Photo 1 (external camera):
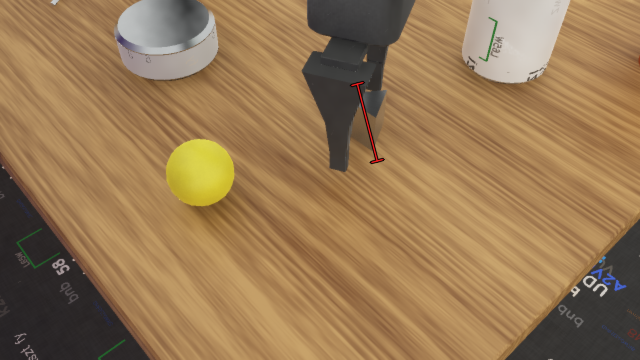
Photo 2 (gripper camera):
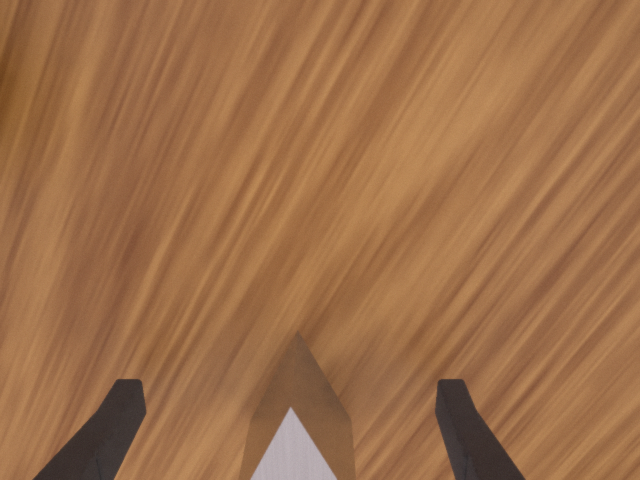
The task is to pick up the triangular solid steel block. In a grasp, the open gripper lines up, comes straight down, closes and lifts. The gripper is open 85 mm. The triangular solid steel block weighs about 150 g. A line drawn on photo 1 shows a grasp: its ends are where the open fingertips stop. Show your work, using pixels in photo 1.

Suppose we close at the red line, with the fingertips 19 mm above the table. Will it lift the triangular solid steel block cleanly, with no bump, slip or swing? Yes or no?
Open fingertips: (357, 84) and (377, 161)
Way in: clear.
The fingers overlap it by 16 mm from their tips.
Width at the pads: 29 mm
Once gripped, the pads press on it head-on.
Weight: about 150 g
Center of mass: (365, 117), 5 mm horizontally from the middle of where it's gripped
The pads can hold that.
Answer: Yes
